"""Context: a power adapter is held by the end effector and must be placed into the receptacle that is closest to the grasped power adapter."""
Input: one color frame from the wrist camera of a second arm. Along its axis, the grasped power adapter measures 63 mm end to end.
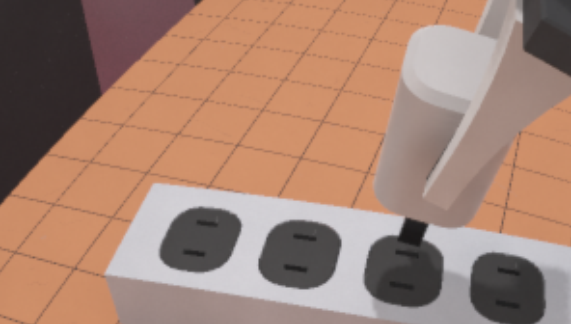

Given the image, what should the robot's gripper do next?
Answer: Tilt the power adapter's top 6° left and 16° away from the camera, pivoting on its tip. Turn it 3° counterclockwise, as seen from its top. Shift the power adapter 5.6 mm toward the camera. Then slide it straight in.
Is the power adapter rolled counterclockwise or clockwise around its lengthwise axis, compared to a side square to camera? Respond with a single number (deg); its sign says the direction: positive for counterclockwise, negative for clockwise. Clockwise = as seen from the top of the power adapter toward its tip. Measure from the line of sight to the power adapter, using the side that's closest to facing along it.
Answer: 7
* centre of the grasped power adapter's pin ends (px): [412, 223]
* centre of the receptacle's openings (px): [404, 269]
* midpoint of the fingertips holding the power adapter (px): [445, 144]
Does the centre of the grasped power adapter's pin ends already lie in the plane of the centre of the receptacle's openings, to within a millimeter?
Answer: no
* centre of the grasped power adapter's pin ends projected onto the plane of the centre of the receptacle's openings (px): [407, 255]
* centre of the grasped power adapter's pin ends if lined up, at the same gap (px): [409, 237]
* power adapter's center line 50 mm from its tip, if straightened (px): [435, 64]
